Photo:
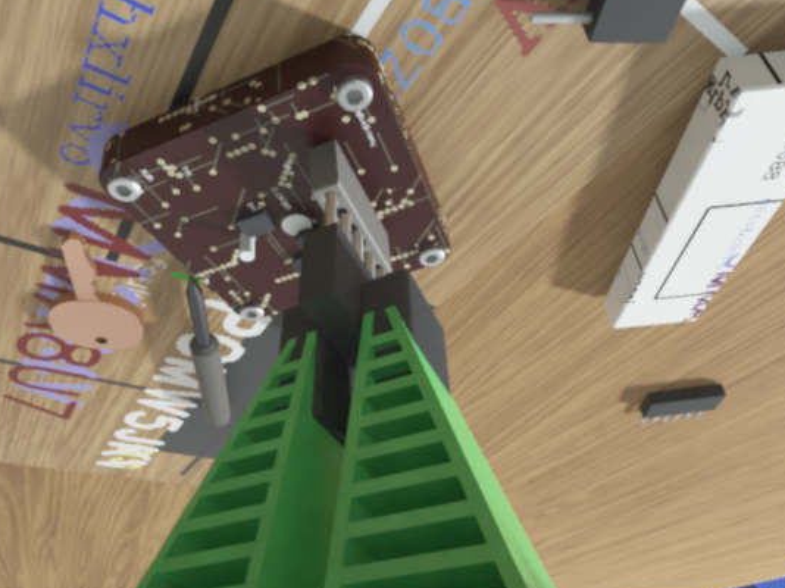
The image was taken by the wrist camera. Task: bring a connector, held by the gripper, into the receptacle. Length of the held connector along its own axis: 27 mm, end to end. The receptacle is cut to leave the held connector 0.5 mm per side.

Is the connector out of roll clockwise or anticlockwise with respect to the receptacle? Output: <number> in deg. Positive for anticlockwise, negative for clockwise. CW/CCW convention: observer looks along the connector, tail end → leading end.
4
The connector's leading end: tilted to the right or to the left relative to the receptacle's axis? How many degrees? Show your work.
Leading end at (363, 245)
10 mm back along its center line: (363, 283)
If it were straight, that would be at (367, 287)
The difference has a component of 3.8 px to the left
At about 5.51 px/mm, that's 3.8 / 5.51 = 0.7 mm
Its tail end leans asin(0.7 / 10) = 4° that way, so its leading end points to the right
=> 4° right
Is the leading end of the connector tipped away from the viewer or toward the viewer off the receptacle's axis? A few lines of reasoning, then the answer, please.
Leading end at (363, 245)
10 mm back along its center line: (363, 283)
If it were straight, that would be at (367, 287)
The difference has a component of 4.4 px toward the viewer
At about 3.36 px/mm, that's 4.4 / 3.36 = 1.3 mm
Its tail end leans asin(1.3 / 10) = 7° that way, so its leading end points away from the viewer
=> away
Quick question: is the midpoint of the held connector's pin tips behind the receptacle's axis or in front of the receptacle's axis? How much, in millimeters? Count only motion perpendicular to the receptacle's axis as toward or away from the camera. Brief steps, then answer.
Leading end at (363, 245), receptacle at (354, 236)
Gap along the axis ≈ 13.8 mm
Pushed straight in, it lands at (358, 193)
Its miss has a component of 41.8 px toward the viewer
Scale that way ≈ 3.38 px/mm
Offset = 41.8 / 3.38 = 12.4 mm
=> 12.4 mm in front
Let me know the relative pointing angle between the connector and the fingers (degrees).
0
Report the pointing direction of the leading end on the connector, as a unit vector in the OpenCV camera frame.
[0.00, -0.80, 0.60]
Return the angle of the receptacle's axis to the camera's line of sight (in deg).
48
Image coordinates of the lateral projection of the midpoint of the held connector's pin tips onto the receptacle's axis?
(359, 286)
